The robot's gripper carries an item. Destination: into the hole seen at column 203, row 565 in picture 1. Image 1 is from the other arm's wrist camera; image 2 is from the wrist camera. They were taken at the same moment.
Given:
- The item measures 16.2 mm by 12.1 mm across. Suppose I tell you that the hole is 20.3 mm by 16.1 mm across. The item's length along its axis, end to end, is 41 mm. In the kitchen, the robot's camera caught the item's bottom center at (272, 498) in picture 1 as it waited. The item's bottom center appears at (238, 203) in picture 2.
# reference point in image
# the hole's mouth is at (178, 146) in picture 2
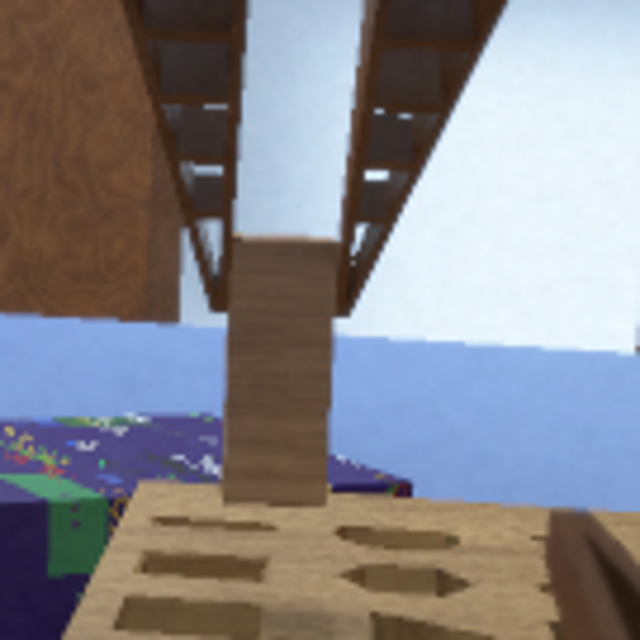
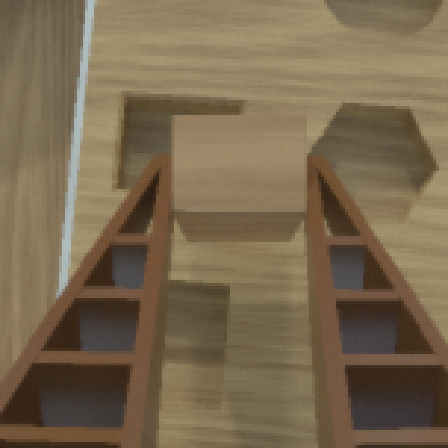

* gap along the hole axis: 14.2 mm
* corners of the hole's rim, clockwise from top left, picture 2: (124, 96), (241, 105), (233, 197), (116, 188)
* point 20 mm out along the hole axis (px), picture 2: (174, 124)
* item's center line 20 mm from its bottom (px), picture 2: (239, 186)
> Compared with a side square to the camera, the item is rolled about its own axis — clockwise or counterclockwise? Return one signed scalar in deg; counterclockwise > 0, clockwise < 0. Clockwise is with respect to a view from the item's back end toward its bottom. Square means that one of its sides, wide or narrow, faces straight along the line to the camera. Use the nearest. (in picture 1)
3
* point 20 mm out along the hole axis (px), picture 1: (209, 447)
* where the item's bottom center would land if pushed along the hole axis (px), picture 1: (266, 585)
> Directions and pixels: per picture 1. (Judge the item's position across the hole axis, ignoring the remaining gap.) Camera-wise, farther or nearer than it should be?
Nearer
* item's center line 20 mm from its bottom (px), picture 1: (277, 373)
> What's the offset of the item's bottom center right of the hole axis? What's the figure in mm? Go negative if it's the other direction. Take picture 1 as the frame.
10.6
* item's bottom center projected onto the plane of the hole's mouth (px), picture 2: (237, 213)
